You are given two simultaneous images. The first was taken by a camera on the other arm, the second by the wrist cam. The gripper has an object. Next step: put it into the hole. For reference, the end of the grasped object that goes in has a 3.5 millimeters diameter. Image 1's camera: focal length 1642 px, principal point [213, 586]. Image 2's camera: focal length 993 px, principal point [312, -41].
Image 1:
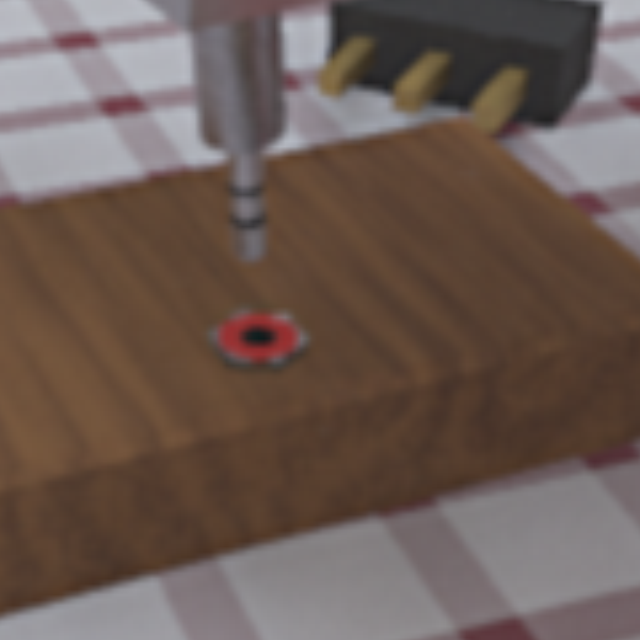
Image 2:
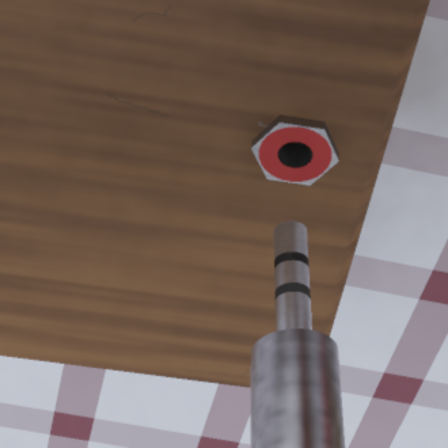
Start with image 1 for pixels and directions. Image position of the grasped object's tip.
[250, 253]
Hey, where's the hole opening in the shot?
[258, 336]
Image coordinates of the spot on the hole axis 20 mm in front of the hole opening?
[263, 154]
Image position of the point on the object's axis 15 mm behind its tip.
[241, 119]
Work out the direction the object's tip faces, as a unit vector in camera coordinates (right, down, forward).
[0.07, 0.66, 0.75]
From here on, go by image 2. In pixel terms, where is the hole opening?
[295, 154]
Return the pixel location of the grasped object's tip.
[290, 227]
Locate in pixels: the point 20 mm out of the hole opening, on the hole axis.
[288, 300]
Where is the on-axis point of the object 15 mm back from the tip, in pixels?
[294, 362]
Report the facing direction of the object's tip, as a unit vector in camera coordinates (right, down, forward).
[-0.05, -0.63, 0.77]
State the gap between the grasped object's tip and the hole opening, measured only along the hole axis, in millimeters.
9.8
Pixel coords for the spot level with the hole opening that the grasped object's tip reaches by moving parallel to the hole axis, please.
[293, 161]
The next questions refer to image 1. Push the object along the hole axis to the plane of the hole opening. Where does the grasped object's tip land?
[248, 338]
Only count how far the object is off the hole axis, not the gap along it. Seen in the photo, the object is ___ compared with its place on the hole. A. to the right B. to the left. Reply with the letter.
B
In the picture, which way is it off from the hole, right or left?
left
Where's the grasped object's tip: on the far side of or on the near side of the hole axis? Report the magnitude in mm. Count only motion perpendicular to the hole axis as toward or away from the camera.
0.4 mm to the near side
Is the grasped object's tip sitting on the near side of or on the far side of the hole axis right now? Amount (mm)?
0.4 mm to the near side
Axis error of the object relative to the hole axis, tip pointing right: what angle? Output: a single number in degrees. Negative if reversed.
4
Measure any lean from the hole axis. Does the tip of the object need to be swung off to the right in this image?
No.
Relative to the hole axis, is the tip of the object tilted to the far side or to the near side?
Far side
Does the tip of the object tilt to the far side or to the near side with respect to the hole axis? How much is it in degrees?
7° to the far side
